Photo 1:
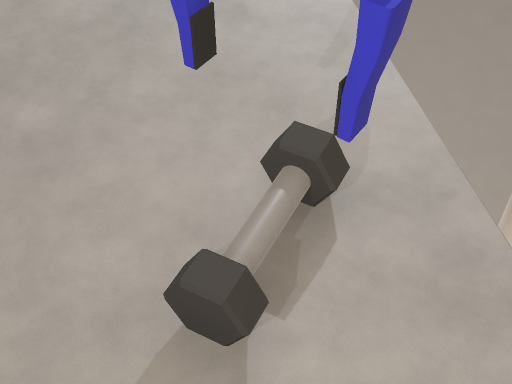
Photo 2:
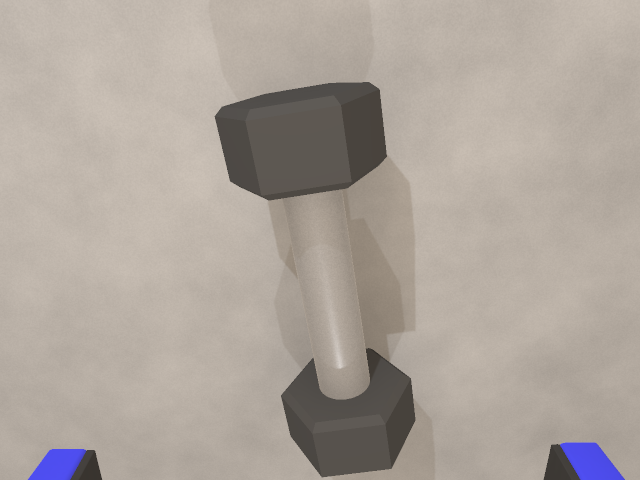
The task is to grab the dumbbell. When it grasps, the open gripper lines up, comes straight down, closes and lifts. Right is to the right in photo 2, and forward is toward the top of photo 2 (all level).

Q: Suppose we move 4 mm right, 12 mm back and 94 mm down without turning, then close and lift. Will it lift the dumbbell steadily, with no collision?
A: No.

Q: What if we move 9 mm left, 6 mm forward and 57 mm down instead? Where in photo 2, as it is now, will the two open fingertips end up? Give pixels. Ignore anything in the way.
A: [144, 319] and [440, 316]

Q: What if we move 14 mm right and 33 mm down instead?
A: [203, 382] and [543, 378]

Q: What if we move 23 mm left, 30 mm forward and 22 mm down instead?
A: [22, 309] and [429, 304]

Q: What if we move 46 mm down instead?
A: [165, 355] and [478, 351]
